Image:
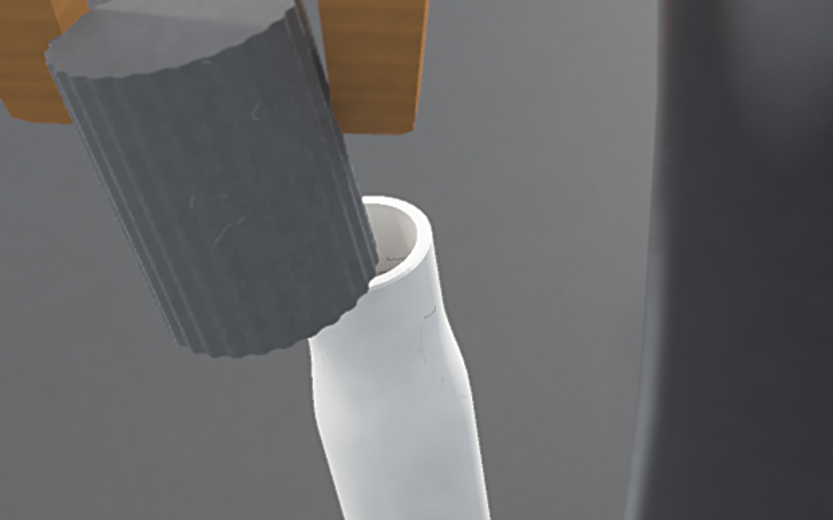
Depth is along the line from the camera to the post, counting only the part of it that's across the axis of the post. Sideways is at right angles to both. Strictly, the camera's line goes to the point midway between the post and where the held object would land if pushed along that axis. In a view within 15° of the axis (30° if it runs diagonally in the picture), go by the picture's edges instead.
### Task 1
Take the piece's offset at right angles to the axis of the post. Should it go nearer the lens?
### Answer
No
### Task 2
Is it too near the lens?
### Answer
Yes
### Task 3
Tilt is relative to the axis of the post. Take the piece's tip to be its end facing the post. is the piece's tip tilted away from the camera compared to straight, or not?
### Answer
no
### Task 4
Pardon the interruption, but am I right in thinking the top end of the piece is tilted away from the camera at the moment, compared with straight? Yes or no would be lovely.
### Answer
Yes
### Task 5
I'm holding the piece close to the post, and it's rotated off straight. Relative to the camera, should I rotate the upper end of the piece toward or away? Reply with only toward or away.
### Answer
toward
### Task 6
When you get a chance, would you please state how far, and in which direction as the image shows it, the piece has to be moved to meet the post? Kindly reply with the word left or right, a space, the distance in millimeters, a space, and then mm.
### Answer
right 8.6 mm
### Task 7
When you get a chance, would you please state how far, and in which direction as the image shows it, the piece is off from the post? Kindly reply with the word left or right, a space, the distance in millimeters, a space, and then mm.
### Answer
left 8.6 mm
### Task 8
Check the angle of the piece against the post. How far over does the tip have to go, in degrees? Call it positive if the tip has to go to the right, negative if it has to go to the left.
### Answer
-4°
